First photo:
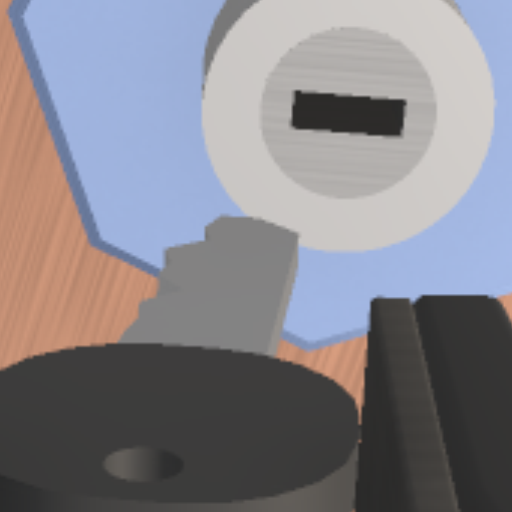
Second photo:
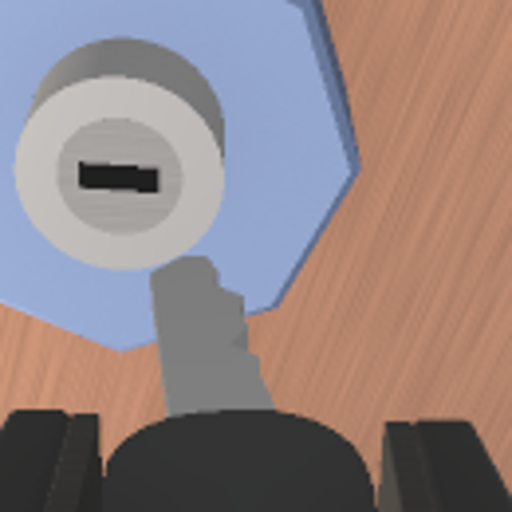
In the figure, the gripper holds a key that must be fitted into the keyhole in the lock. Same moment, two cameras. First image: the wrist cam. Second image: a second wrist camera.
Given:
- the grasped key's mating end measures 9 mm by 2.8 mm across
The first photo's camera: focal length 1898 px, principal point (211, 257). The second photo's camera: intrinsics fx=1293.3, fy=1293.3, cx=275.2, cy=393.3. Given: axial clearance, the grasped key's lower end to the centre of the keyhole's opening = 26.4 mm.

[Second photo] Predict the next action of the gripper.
Swing the key's back end 7 degrees left, pivoting on its tip. Roll it 3 degrees clockwise, as seen from its back end. Shift the key 9.1 mm left and 3.4 mm to the far side. Then push it straight in.
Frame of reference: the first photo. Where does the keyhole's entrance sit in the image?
(348, 114)
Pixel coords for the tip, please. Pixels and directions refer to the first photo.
(239, 235)
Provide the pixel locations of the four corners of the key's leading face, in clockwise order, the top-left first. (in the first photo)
(221, 215), (258, 217), (257, 254), (220, 252)
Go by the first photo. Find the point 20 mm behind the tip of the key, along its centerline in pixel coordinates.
(204, 331)
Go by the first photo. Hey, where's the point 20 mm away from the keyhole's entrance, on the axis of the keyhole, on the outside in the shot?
(365, 183)
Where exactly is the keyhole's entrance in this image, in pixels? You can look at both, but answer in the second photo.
(119, 177)
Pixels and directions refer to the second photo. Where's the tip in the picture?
(193, 268)
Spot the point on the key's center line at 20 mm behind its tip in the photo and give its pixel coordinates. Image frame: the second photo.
(214, 378)
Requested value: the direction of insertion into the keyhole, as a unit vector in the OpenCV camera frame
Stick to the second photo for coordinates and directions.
[-0.02, -0.56, 0.83]
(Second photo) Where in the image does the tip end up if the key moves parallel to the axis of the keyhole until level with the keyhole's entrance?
(199, 162)
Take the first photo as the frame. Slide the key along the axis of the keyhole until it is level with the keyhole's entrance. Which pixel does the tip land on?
(235, 135)
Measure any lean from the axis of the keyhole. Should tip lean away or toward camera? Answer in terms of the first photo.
toward
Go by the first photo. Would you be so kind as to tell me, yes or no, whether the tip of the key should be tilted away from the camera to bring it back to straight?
No
